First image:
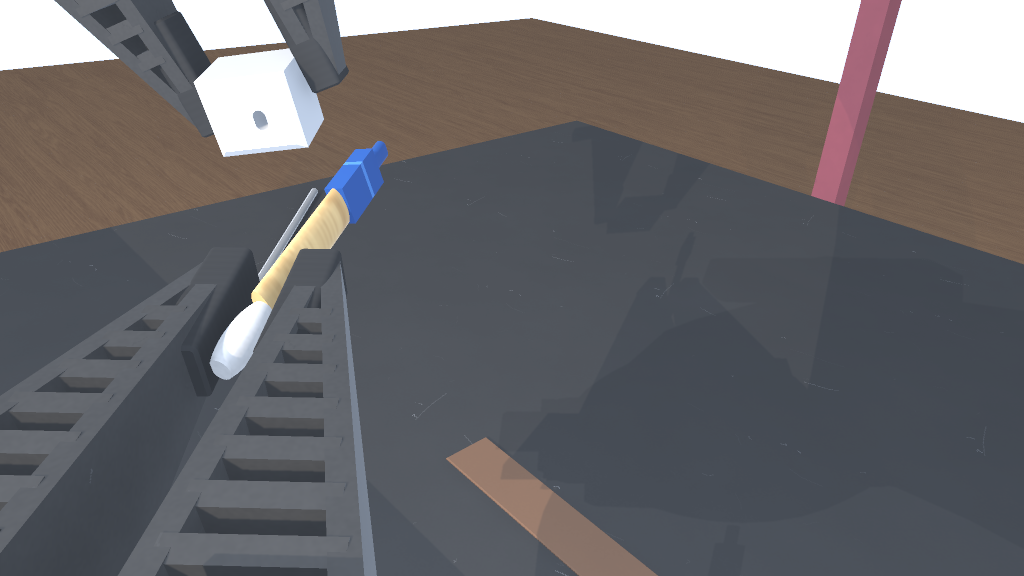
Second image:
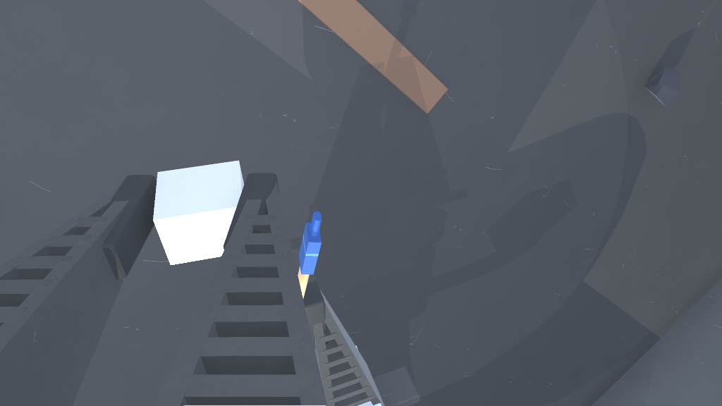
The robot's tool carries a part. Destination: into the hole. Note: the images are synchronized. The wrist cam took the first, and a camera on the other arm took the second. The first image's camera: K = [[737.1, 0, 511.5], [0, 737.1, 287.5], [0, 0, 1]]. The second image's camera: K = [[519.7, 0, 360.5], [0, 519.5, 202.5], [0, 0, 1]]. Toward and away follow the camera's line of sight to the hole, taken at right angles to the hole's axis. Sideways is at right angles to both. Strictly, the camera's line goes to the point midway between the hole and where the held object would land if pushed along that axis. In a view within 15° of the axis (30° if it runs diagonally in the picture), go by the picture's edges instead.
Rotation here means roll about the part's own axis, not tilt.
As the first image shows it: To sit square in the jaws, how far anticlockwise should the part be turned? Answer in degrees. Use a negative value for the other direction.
-11

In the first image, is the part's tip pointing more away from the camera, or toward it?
away

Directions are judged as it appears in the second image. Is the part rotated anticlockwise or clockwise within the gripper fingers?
clockwise

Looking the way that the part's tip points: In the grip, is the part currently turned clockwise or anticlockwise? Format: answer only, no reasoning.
anticlockwise

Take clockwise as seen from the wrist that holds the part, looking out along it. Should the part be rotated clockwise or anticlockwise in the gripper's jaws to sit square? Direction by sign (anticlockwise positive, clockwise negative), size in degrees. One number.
-11
